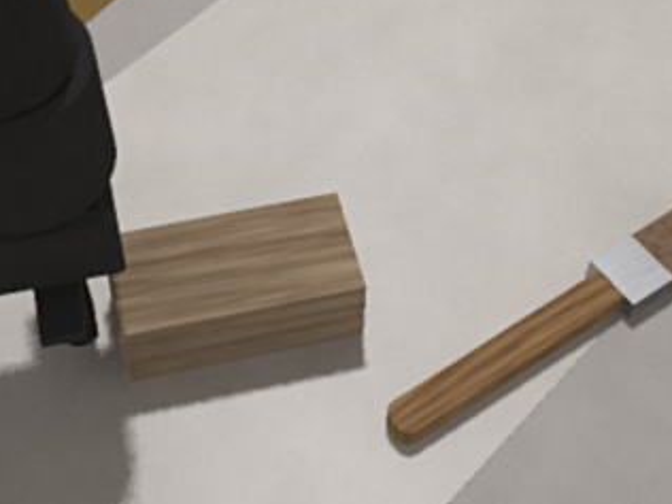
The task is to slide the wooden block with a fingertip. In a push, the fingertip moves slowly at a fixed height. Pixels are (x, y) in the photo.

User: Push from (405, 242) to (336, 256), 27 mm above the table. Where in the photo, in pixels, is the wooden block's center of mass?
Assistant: (234, 286)

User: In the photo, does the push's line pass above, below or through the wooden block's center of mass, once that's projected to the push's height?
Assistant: Through it

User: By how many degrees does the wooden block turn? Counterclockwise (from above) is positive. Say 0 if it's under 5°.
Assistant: 0
